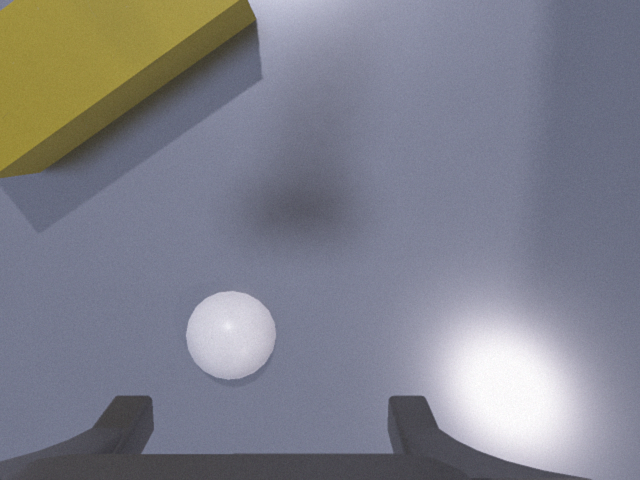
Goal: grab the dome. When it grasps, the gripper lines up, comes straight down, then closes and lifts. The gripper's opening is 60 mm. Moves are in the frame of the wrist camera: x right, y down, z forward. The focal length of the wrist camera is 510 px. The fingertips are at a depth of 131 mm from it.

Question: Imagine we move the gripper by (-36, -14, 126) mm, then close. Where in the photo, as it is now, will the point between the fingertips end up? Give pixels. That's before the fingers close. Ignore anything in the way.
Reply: (223, 300)

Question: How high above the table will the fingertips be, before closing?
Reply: 15 mm

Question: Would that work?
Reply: No.

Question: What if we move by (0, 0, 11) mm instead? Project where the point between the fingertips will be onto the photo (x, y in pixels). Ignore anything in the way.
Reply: (274, 400)
